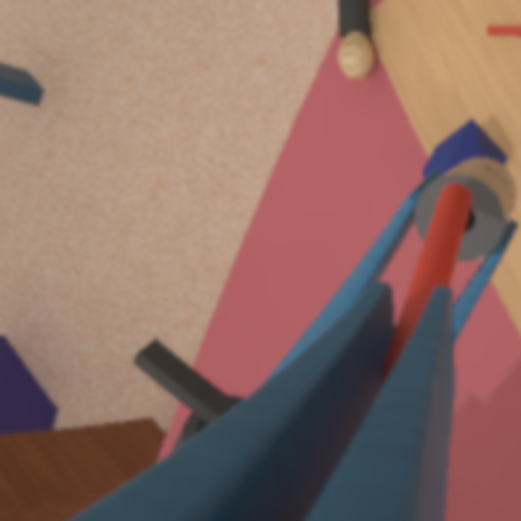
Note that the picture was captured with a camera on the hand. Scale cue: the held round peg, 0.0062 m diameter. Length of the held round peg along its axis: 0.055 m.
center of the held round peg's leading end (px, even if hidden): [456, 195]
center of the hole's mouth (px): [459, 218]
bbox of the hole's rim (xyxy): [443, 202, 475, 234]
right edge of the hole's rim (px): [475, 219]
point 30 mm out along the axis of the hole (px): [433, 248]
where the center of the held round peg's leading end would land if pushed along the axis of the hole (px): [459, 192]
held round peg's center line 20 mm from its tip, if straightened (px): [439, 210]

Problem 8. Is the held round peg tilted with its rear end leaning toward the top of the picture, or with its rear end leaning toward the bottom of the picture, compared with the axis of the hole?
down

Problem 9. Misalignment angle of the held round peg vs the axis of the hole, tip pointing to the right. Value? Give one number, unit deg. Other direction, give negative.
0

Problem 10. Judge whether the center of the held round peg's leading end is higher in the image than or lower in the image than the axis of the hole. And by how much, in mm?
5.4 mm higher

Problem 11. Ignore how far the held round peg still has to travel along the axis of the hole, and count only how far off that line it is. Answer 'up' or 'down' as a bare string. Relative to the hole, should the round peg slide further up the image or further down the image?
down
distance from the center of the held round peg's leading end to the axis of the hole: 5.4 mm
